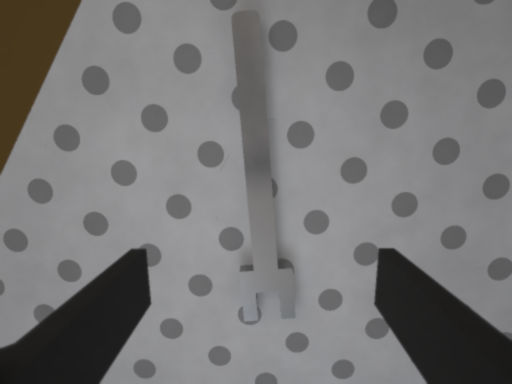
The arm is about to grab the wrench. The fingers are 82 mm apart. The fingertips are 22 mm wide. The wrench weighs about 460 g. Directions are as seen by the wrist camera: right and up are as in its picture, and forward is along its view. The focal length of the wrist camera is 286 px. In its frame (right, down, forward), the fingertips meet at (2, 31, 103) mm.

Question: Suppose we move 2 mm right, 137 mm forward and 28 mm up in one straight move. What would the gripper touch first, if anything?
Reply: The table

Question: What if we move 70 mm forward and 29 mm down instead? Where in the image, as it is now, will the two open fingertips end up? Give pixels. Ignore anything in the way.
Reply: (192, 290) and (327, 290)

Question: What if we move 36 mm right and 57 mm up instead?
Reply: (247, 121) and (476, 119)
